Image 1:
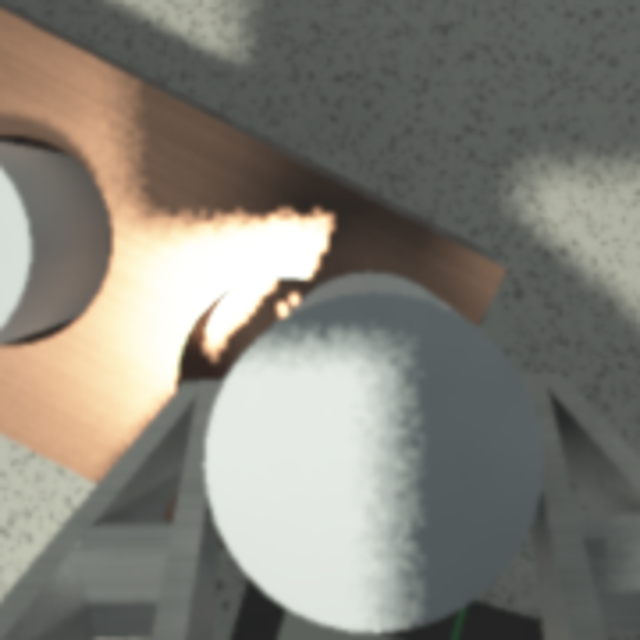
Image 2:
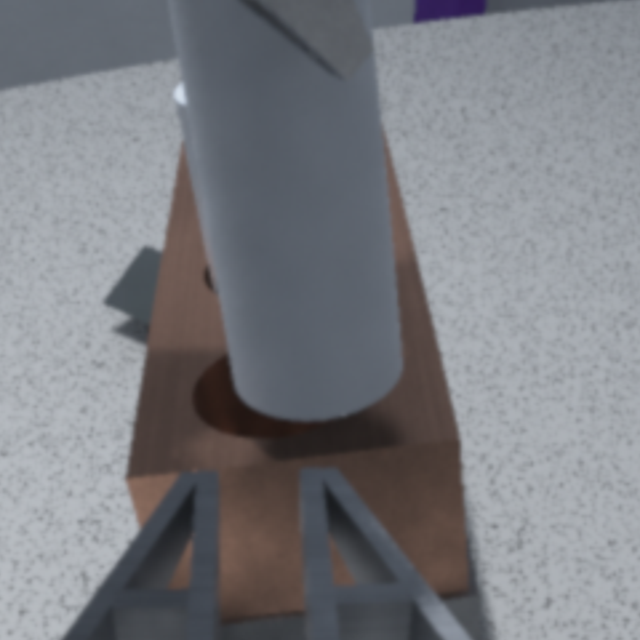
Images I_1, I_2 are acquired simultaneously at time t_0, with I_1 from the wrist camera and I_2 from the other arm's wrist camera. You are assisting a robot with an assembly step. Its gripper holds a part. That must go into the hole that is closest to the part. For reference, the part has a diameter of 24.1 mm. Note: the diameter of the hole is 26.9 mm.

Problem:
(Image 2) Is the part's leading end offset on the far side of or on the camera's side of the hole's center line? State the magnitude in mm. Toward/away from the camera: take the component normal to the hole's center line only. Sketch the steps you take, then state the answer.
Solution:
Tip at [318, 375], hole at [277, 384]
Gap along the axis ≈ 6.9 mm
Pushed straight in, it lands at [324, 414]
Its miss has a component of 36.4 px towards the camera
Scale that way ≈ 3.84 px/mm
Offset = 36.4 / 3.84 = 9.5 mm
=> camera's side, 9.5 mm
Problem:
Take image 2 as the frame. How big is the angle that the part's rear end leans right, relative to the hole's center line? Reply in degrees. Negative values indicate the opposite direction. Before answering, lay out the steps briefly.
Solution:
Tip at [318, 375]
30 mm back along its center line: [294, 184]
If it were straight, that would be at [288, 185]
The difference has a component of 5.3 px right
At about 7.71 px/mm, that's 5.3 / 7.71 = 0.7 mm
Its rear end leans asin(0.7 / 30) = 1° that way, so its tip points left
=> 1
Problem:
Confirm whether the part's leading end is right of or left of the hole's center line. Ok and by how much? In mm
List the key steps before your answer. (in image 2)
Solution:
Tip at [318, 375], hole at [277, 384]
Gap along the axis ≈ 6.9 mm
Pushed straight in, it lands at [324, 414]
Its miss has a component of 41.4 px right
Scale that way ≈ 6.67 px/mm
Offset = 41.4 / 6.67 = 6.2 mm
=> right, 6.2 mm
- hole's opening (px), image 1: [281, 381]
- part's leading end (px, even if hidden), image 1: [370, 372]
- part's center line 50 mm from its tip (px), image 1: [372, 432]
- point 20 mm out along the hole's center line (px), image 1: [269, 404]
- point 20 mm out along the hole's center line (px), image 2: [257, 271]
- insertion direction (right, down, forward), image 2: [0.16, 0.84, 0.52]
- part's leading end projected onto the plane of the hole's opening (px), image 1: [370, 366]
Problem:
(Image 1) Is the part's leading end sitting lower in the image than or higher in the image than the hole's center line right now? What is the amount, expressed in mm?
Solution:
higher, 2.0 mm
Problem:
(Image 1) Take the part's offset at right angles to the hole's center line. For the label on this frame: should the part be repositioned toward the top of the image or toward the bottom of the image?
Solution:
Bottom
